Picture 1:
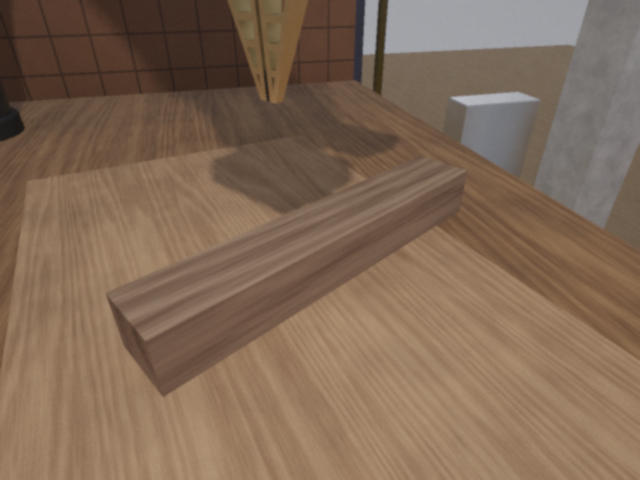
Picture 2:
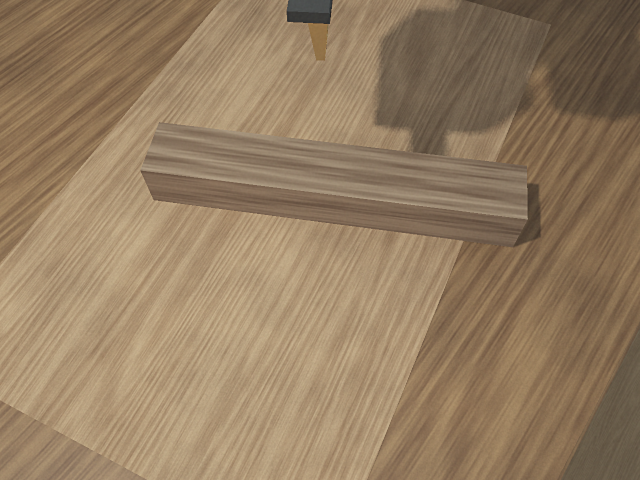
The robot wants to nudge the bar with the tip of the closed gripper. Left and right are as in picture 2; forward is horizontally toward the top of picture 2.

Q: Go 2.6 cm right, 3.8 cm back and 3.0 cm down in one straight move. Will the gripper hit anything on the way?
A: No.
